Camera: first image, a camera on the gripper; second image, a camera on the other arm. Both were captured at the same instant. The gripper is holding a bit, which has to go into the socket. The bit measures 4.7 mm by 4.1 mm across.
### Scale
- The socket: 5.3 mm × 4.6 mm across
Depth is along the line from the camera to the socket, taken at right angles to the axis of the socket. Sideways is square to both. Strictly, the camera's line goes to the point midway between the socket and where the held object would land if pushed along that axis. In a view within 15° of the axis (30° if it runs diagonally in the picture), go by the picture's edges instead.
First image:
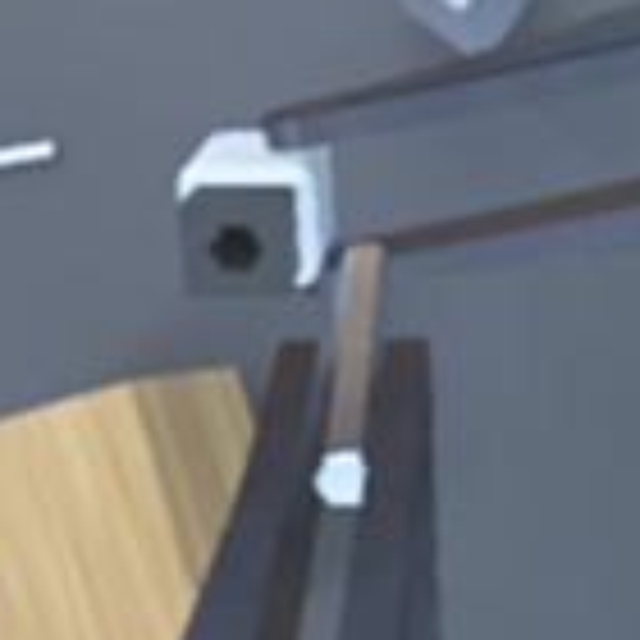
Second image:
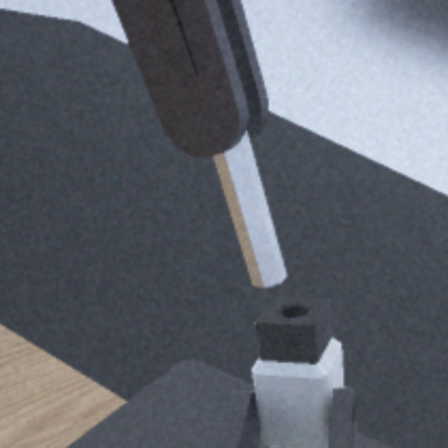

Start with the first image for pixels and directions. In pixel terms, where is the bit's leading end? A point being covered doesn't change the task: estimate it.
[368, 263]

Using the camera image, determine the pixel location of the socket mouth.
[235, 250]

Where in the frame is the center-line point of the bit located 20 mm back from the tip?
[355, 382]

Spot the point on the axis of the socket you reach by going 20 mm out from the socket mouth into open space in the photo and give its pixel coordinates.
[194, 322]

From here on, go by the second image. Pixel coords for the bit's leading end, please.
[270, 282]

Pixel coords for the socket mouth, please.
[293, 310]

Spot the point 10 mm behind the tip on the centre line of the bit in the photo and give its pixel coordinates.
[248, 208]

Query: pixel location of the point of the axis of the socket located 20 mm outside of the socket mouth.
[280, 181]

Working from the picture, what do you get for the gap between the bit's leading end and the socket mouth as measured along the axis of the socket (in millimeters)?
10.1

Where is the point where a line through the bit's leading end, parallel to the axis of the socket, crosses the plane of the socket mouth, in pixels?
[278, 350]

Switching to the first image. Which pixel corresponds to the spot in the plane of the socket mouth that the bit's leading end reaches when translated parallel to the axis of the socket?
[377, 231]

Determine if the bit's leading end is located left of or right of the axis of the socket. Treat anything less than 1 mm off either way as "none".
Right

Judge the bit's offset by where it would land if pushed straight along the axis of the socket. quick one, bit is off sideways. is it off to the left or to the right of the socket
to the right

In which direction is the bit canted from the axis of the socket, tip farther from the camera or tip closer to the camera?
Closer

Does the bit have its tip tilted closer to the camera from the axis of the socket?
Yes

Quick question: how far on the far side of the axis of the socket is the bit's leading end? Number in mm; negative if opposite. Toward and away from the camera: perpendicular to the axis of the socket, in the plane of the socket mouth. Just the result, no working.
-7.5

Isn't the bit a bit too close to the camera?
Yes

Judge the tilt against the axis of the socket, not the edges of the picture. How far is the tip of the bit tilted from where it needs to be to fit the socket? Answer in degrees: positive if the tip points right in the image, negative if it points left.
-5.5°

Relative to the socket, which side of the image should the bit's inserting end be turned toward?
Right

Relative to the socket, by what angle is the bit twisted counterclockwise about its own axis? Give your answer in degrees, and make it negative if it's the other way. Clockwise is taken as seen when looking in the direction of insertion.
1.1

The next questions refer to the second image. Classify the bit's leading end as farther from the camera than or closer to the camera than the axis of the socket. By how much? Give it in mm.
13.5 mm closer

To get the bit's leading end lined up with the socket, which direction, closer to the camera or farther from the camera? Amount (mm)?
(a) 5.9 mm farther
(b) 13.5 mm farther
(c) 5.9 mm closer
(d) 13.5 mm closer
b
